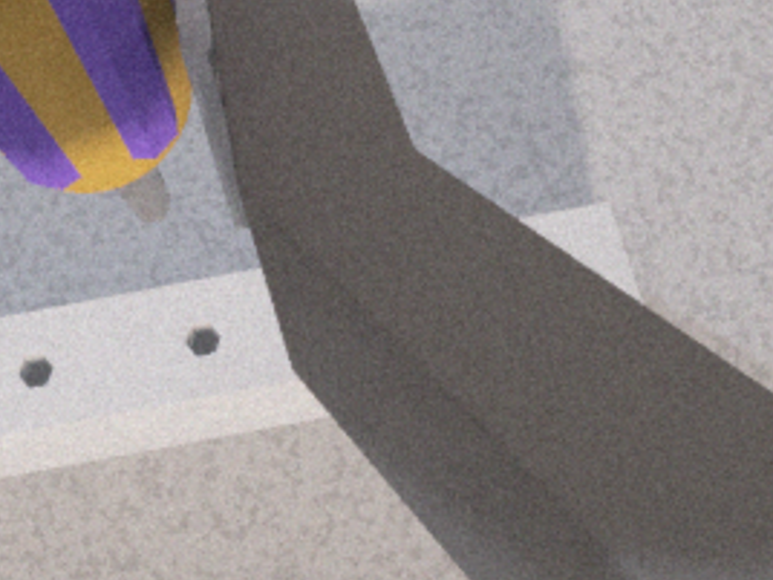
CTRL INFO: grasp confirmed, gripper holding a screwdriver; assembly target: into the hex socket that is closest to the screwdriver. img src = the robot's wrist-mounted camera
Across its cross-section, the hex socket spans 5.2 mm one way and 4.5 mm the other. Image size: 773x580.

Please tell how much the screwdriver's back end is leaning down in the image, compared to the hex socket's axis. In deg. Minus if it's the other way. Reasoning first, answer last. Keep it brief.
Tip at (151, 203)
50 mm back along its center line: (99, 108)
If it were straight, that would be at (84, 2)
The difference has a component of 102.8 px down in the image
At about 11.46 px/mm, that's 102.8 / 11.46 = 9.0 mm
Its back end leans asin(9.0 / 50) = 10° that way, so its tip points up in the image
Answer: 10

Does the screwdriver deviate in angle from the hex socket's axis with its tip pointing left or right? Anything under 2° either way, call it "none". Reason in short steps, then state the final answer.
Tip at (151, 203)
50 mm back along its center line: (99, 108)
If it were straight, that would be at (84, 2)
The difference has a component of 13.2 px right
At about 12.3 px/mm, that's 13.2 / 12.3 = 1.1 mm
Its back end leans asin(1.1 / 50) = 1° that way, so its tip points left
Answer: none

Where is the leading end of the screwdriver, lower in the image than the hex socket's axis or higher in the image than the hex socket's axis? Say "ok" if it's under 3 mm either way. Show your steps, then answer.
Tip at (151, 203), hex socket at (203, 339)
Gap along the axis ≈ 72.1 mm
Pushed straight in, it lands at (206, 368)
Its miss has a component of 29.3 px down in the image
Scale that way ≈ 7.05 px/mm
Offset = 29.3 / 7.05 = 4.2 mm
Answer: lower
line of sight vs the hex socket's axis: 15°
